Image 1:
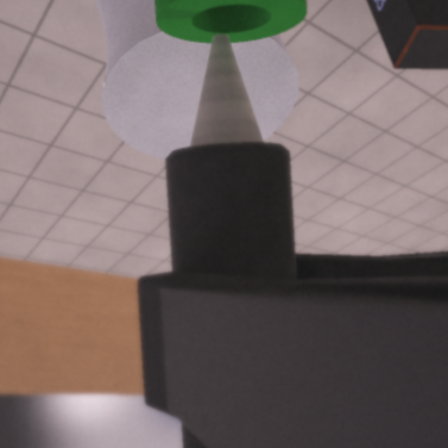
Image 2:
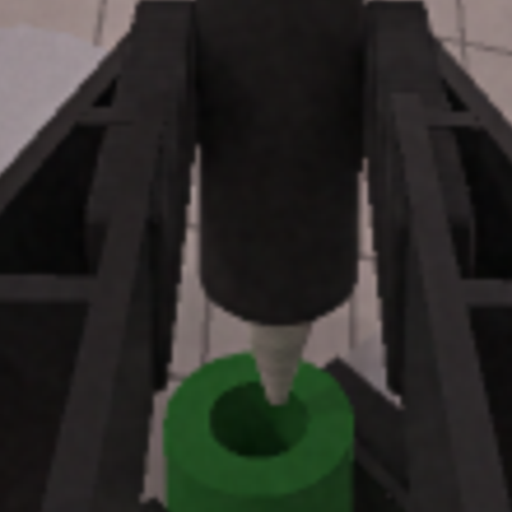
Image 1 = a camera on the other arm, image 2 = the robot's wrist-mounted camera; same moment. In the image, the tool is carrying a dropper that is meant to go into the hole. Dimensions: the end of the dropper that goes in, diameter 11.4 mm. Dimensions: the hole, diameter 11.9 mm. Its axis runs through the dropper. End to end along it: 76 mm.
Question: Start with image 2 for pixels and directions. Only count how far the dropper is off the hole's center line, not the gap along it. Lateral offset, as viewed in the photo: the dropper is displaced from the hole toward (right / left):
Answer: Right
